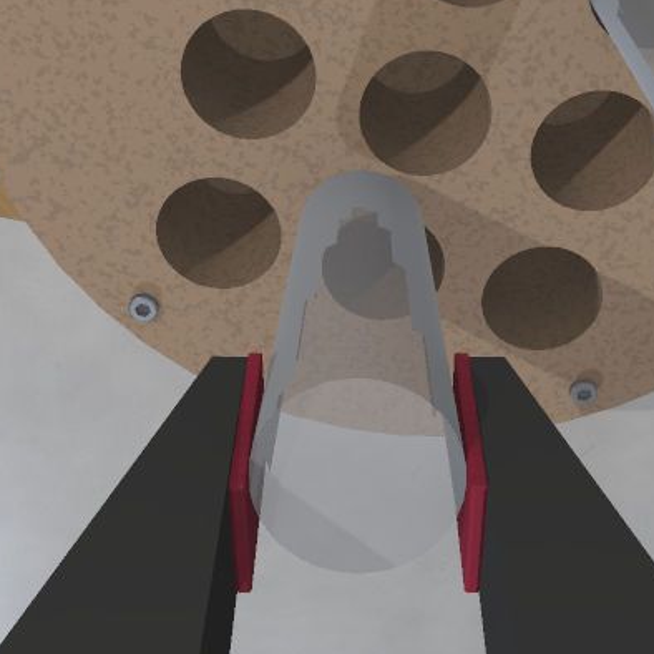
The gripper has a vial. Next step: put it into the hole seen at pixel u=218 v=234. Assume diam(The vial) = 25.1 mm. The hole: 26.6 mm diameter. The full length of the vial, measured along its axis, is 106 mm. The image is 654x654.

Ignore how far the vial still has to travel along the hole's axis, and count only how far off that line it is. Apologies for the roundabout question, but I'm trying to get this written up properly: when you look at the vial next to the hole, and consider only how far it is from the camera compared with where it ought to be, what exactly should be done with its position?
Move it farther from the camera

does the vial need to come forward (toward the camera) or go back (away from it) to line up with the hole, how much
back, 10.1 mm

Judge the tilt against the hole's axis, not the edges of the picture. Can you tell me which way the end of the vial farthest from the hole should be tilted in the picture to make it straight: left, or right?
Right

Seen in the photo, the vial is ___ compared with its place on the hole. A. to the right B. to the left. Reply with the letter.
A

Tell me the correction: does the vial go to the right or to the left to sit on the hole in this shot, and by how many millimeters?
To the left, 29.1 millimeters

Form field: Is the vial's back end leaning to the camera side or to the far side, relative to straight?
The back end leans 12° to the camera side.

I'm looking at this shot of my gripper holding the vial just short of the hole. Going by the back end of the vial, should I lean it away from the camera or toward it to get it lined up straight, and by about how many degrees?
Away from the camera, 12°

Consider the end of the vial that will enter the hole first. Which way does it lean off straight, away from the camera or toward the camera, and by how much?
Away from the camera, 12°
